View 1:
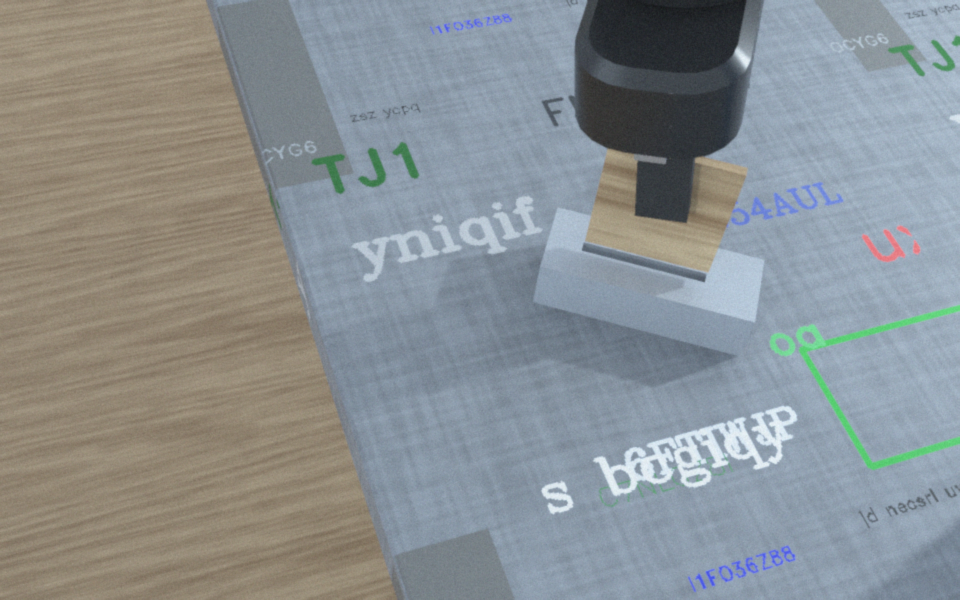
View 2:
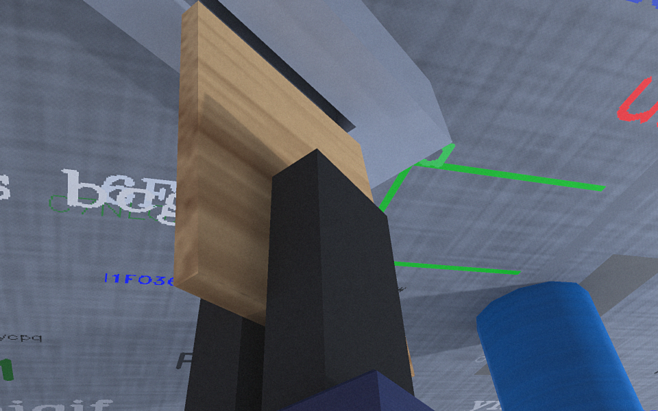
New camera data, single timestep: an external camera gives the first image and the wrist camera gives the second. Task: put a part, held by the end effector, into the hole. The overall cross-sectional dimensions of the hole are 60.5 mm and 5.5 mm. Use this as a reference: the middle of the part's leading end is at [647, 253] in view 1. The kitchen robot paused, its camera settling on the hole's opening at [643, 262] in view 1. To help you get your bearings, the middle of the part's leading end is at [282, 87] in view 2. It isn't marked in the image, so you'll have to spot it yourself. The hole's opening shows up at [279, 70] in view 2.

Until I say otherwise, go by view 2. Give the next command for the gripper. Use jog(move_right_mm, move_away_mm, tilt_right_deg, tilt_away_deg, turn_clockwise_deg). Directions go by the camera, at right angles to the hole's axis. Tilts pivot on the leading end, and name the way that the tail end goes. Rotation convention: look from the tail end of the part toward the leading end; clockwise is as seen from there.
jog(-0.2, 0.0, 0, 0, 0)
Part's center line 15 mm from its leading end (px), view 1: [653, 233]
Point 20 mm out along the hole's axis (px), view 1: [652, 235]
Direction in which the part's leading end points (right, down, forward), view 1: [-0.08, 0.59, 0.80]
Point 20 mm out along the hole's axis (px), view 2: [286, 124]
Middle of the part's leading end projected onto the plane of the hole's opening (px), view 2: [280, 70]
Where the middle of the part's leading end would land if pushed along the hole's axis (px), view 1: [644, 262]
